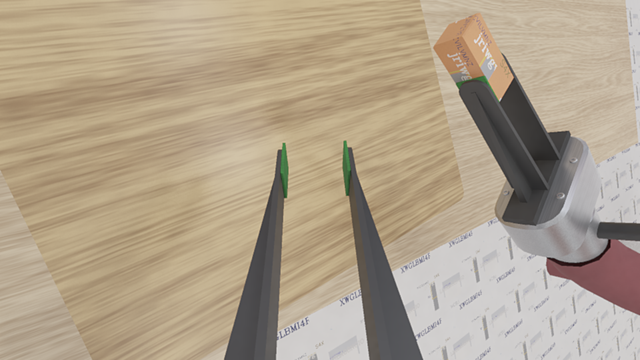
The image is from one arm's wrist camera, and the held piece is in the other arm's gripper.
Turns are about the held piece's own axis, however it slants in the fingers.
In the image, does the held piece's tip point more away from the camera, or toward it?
toward
